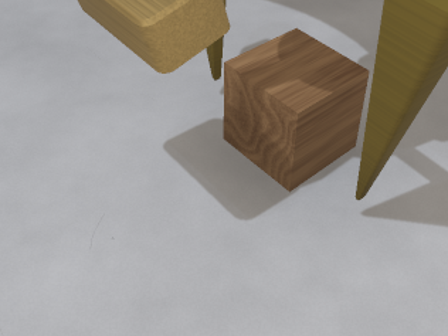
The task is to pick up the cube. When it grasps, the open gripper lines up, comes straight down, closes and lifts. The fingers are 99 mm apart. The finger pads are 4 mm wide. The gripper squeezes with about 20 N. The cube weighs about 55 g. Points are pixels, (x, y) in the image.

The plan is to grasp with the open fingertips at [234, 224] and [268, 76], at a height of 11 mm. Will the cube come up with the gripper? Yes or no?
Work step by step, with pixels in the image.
Way in: clear.
The fingers overlap it by 35 mm from their tips.
They meet a corner or a slope.
That's too steep for friction to hold.
Answer: No
